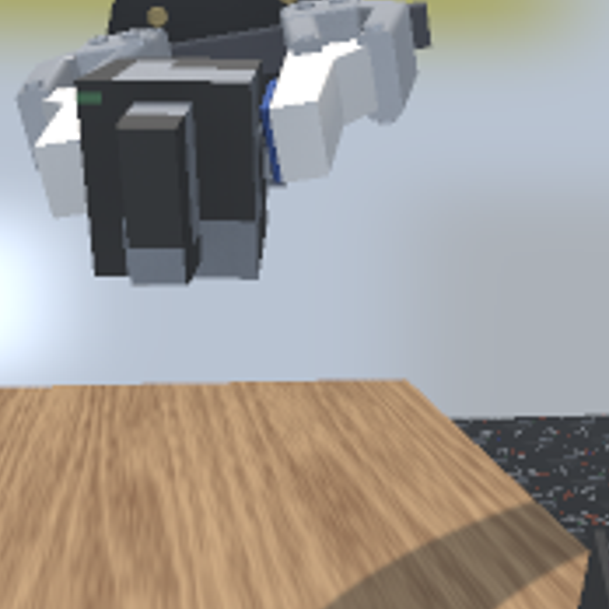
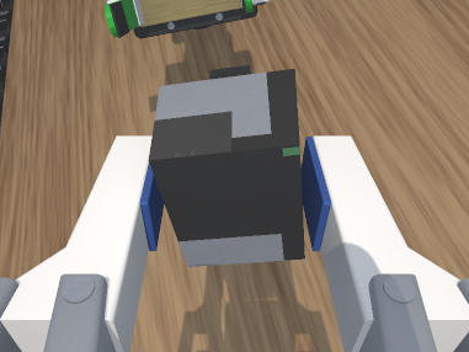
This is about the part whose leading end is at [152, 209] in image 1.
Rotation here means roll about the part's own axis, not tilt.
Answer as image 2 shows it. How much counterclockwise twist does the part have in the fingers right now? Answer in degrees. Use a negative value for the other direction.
9
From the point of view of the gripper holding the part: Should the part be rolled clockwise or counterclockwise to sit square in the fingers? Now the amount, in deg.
9° clockwise
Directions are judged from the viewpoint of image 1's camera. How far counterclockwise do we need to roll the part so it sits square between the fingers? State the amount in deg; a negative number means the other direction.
9
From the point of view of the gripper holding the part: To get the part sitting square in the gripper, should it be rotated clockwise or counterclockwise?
clockwise
